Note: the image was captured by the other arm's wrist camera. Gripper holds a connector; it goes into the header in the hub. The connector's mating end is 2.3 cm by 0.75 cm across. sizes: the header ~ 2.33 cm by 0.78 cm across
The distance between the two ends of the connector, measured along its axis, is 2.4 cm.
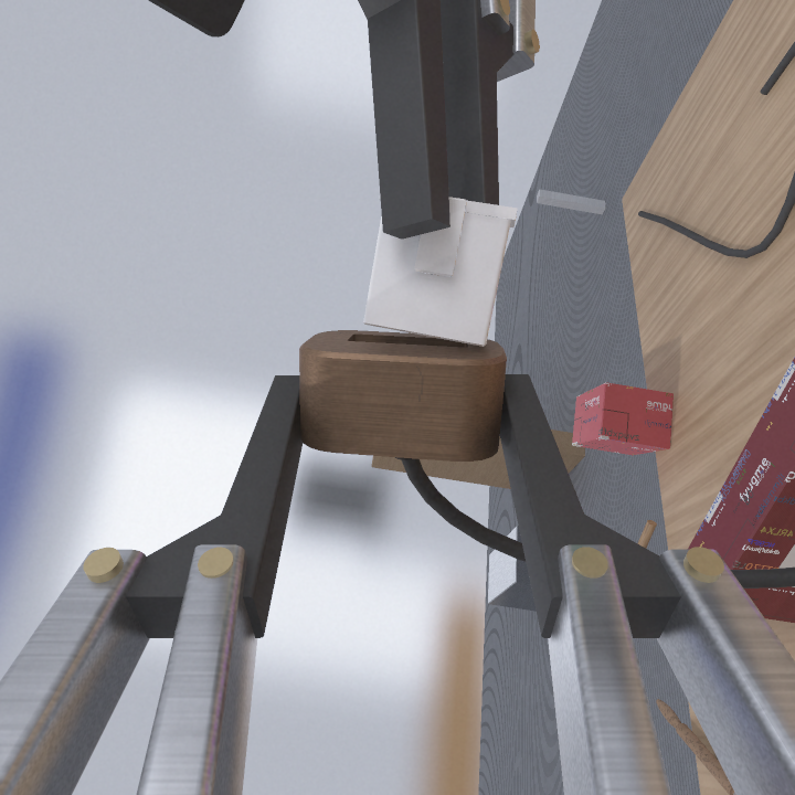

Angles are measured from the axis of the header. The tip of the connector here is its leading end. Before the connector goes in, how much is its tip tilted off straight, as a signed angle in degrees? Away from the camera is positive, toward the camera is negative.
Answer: -8°
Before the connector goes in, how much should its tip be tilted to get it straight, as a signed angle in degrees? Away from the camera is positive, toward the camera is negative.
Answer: +8°
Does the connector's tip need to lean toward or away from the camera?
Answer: It needs to lean away from the camera.
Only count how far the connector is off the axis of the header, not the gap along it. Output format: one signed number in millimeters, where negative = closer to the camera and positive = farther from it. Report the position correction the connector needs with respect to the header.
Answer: 4
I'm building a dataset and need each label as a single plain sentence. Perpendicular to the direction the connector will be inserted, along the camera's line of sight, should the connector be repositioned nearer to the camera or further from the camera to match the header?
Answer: It should be repositioned further from the camera.
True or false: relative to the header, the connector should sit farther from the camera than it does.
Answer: True
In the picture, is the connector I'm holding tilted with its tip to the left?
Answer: Yes
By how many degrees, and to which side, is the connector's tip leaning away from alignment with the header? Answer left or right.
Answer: 8 degrees, left
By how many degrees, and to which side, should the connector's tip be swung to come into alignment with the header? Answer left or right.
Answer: 8 degrees, right
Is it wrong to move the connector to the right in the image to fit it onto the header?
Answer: Yes
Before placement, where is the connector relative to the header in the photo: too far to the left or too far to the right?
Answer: It's too far to the right.
